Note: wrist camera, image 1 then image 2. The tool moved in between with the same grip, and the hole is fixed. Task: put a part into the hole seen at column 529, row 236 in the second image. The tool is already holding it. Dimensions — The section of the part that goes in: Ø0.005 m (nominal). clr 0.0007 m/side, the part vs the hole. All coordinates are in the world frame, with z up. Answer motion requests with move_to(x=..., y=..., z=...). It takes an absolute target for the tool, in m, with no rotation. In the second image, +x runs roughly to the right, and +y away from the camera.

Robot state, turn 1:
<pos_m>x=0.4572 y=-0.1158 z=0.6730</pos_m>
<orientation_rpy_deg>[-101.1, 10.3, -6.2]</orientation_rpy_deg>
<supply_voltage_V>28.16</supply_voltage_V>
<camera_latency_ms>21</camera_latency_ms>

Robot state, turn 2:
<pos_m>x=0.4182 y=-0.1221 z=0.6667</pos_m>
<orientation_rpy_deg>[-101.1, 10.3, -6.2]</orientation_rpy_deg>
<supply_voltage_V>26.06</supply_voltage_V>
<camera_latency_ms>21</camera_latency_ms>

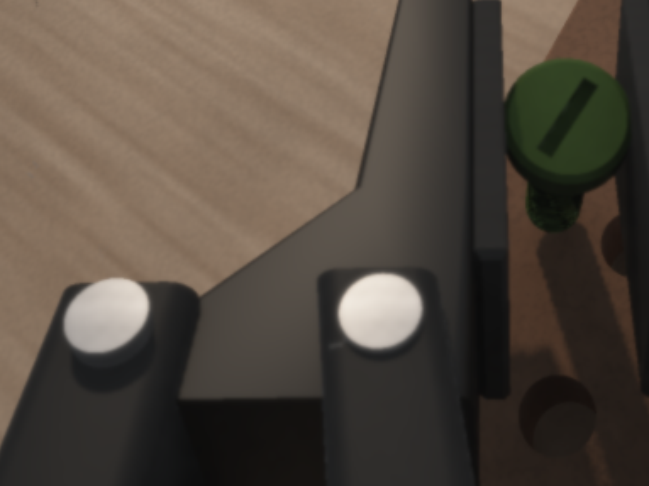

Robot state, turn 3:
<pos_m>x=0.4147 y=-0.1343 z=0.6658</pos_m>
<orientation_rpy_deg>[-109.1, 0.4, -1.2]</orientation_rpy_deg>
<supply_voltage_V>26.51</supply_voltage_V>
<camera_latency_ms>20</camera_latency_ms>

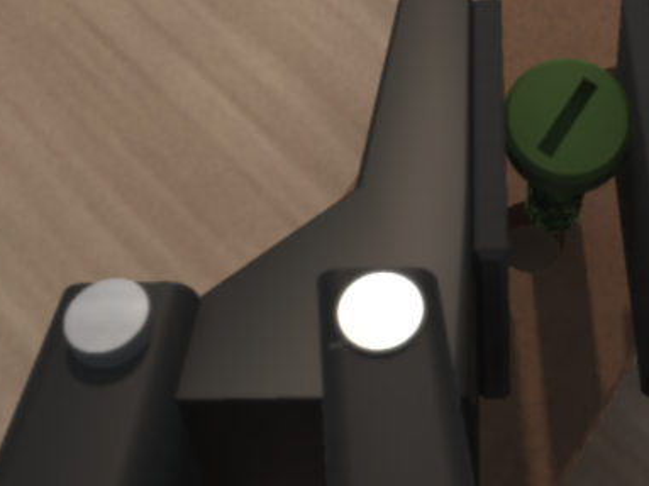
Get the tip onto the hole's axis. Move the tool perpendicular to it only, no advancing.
move_to(x=0.4125, y=-0.1364, z=0.6658)
